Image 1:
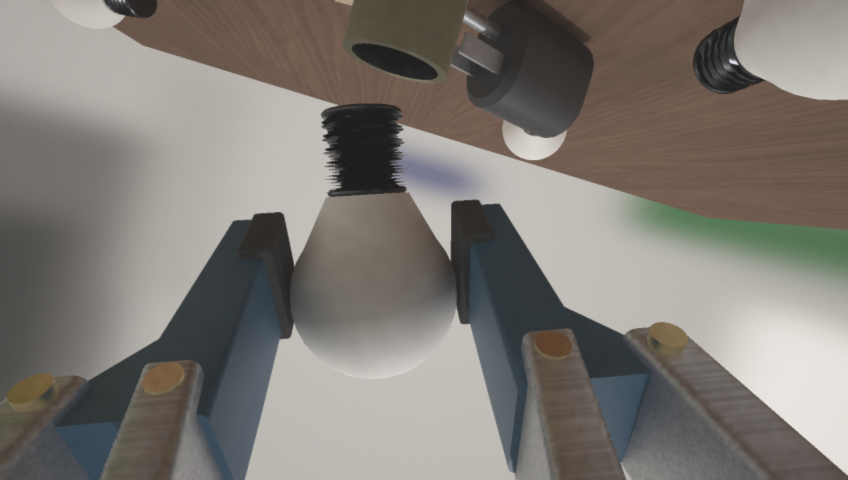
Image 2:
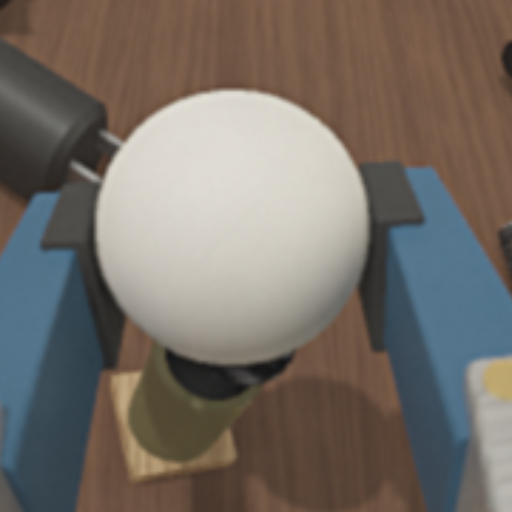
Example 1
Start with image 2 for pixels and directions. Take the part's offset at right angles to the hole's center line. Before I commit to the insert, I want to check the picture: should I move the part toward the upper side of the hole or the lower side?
Move it toward the upper side in the picture.
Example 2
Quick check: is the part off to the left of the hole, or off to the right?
It's off to the right.
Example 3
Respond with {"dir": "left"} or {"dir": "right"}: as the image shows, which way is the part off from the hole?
{"dir": "right"}
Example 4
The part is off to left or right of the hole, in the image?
Right
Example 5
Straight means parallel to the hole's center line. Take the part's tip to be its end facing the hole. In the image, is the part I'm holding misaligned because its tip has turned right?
Yes
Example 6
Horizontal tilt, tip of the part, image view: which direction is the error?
Right
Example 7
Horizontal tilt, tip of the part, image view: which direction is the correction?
Left
